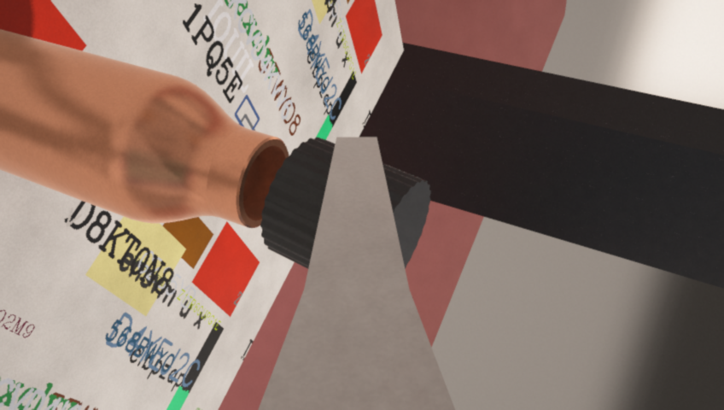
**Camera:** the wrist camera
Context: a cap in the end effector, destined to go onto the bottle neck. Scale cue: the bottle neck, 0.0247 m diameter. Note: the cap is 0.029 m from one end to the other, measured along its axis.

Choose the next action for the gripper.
Swing the cap's back end 6° toward the top of the picture, pivoting on its leading end. Move the cap 1.9 mm to the far side. Then slide it straight on.
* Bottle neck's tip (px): (265, 183)
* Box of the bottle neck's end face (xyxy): [239, 139, 289, 226]
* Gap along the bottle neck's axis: 11.0 mm
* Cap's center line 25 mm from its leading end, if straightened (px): (389, 224)
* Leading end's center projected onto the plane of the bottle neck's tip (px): (262, 183)
